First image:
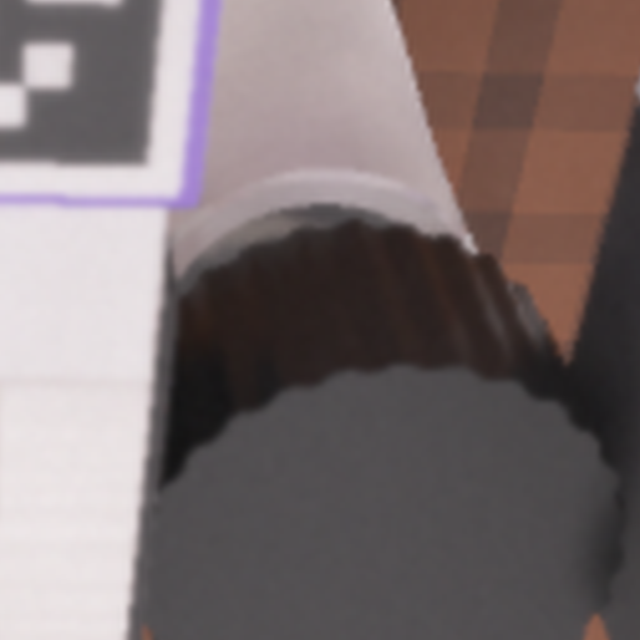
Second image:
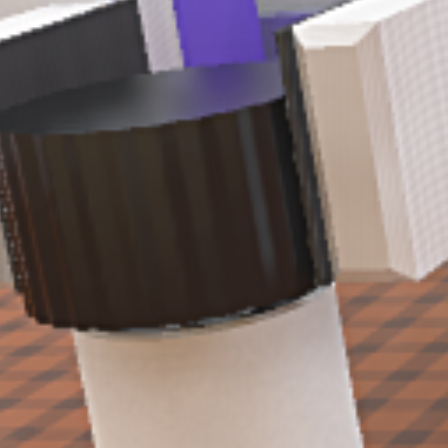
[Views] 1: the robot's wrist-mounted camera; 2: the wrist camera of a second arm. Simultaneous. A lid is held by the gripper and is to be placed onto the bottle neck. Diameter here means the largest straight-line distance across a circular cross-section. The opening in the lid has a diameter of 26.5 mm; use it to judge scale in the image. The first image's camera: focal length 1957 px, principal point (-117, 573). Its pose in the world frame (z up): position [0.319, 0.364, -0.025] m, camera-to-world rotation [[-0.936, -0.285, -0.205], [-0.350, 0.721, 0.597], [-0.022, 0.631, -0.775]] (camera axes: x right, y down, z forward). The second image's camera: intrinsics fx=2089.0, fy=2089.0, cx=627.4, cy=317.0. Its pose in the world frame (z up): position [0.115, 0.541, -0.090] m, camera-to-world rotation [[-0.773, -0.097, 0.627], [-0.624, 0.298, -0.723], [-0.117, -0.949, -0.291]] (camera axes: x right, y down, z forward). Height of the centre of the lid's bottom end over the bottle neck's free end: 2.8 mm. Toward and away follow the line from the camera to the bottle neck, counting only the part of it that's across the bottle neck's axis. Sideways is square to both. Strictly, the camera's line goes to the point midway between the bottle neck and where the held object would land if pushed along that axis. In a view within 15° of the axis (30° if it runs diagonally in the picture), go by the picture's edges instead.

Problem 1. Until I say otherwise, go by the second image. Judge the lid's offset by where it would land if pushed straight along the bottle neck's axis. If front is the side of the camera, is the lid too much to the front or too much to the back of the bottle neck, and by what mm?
Too much to the front, 5.1 mm.
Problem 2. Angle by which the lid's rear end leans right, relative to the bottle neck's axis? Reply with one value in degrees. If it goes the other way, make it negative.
0
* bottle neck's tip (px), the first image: (305, 335)
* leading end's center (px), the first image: (334, 413)
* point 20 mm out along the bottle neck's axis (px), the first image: (353, 511)
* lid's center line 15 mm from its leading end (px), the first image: (371, 547)
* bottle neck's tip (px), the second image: (202, 293)
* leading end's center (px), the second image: (192, 279)
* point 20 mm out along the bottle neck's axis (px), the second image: (163, 85)
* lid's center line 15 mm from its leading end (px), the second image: (163, 119)
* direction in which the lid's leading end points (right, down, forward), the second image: [0.12, 0.95, 0.29]
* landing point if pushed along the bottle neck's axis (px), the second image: (198, 308)
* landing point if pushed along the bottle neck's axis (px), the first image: (328, 391)
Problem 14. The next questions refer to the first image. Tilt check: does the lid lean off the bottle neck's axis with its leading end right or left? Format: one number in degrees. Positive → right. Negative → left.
0
